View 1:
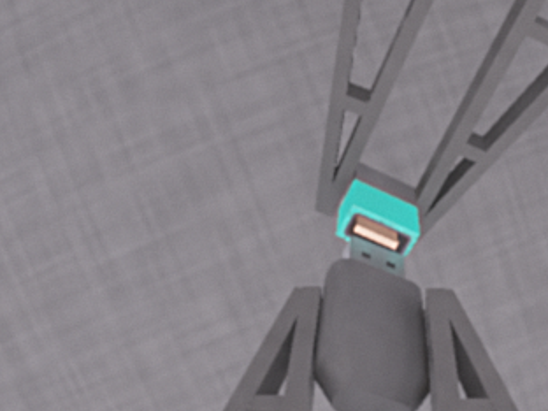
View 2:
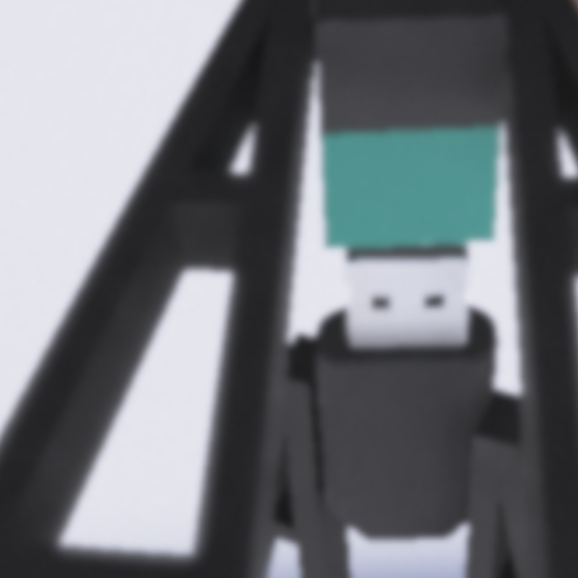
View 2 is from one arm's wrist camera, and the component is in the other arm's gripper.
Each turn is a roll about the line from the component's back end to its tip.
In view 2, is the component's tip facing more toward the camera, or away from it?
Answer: Toward
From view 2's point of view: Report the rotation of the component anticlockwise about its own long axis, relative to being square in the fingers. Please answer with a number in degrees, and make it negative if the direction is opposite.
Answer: 24.0
